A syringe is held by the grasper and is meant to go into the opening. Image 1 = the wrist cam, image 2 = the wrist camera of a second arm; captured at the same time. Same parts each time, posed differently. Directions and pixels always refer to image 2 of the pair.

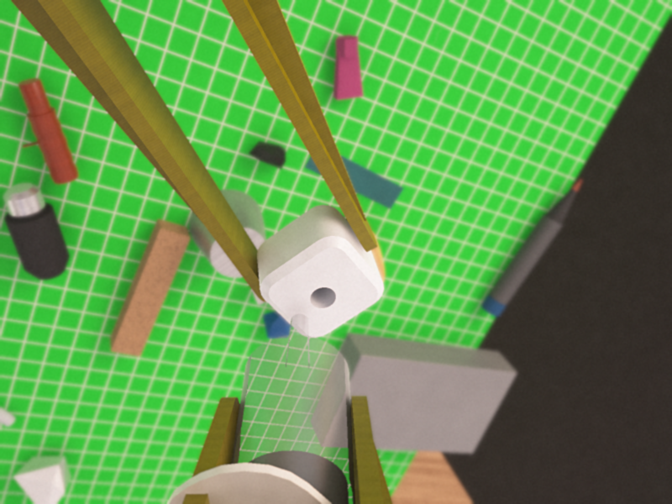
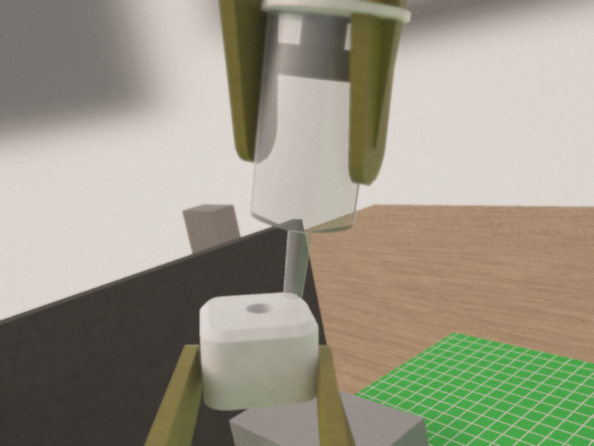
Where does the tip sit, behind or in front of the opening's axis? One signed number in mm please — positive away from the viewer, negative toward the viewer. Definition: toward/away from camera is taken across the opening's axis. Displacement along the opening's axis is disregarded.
1.1
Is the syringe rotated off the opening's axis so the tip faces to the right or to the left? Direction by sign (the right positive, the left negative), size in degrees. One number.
-7
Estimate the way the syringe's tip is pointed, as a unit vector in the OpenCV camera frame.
[-0.11, 0.95, 0.28]

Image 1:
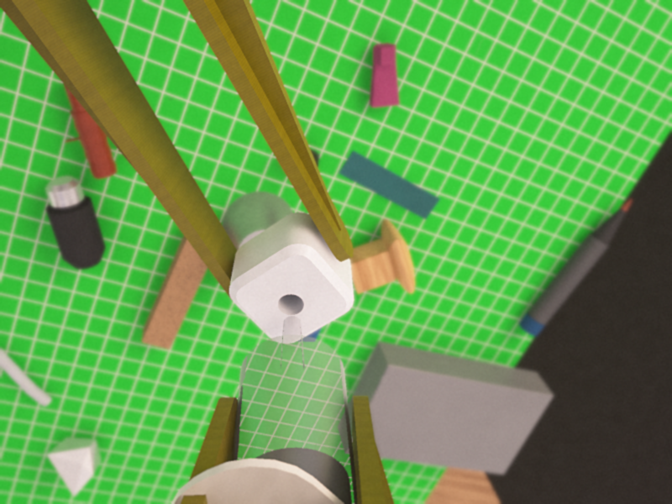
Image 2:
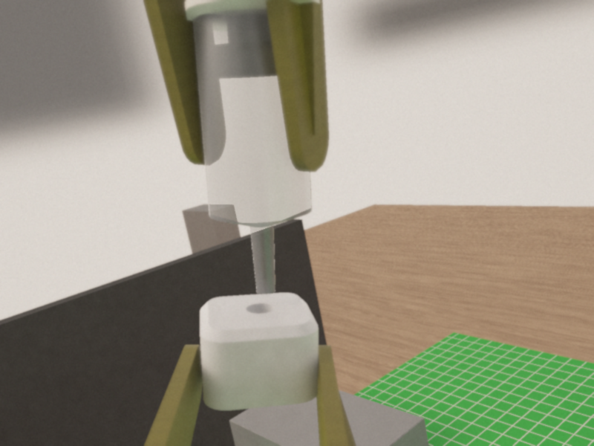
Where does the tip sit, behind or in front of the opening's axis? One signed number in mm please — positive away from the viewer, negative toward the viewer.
3.1
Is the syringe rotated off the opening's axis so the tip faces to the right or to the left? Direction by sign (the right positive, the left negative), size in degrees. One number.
2
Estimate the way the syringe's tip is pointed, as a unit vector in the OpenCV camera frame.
[0.05, 0.97, 0.22]
